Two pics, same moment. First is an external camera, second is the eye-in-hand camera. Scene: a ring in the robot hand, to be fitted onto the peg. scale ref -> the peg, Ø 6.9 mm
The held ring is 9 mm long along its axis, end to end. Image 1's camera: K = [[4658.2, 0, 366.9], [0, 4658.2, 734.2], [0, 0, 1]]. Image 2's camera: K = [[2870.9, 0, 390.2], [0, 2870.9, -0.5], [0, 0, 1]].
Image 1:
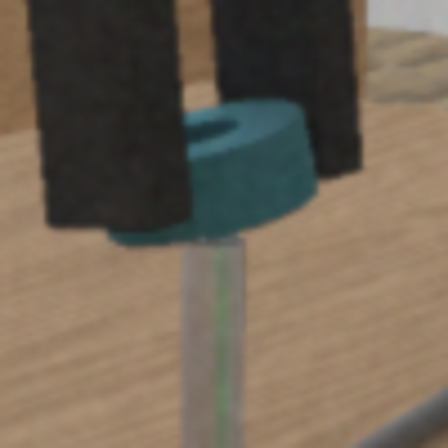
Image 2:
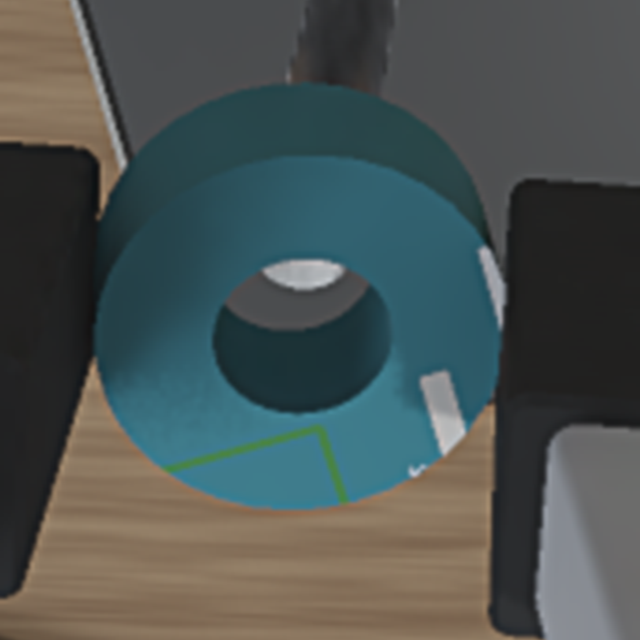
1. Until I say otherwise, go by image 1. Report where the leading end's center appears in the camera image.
(213, 214)
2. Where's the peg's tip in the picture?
(213, 240)
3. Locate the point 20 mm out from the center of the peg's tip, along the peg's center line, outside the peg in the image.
(214, 56)
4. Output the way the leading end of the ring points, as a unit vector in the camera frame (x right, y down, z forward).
[0.21, 0.92, 0.34]
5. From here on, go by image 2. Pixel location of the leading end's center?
(291, 256)
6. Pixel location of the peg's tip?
(302, 234)
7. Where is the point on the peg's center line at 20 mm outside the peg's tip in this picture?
(275, 362)
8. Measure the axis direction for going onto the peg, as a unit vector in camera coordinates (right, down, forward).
[0.04, -0.26, 0.96]
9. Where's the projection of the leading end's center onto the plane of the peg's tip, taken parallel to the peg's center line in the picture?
(295, 240)
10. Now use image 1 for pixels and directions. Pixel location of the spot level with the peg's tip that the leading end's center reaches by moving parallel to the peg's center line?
(213, 239)
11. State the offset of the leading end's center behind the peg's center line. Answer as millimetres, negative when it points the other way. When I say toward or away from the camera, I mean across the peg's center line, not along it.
1
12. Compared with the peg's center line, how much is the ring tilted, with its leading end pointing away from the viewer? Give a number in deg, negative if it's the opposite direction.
1.6
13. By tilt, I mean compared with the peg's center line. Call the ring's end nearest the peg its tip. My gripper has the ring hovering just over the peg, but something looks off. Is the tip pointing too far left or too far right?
Too far right.
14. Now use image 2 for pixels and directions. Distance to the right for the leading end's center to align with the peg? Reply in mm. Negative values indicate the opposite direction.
0
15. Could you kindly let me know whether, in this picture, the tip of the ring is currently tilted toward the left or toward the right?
The tip is tilted toward the left.
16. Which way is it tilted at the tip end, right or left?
left
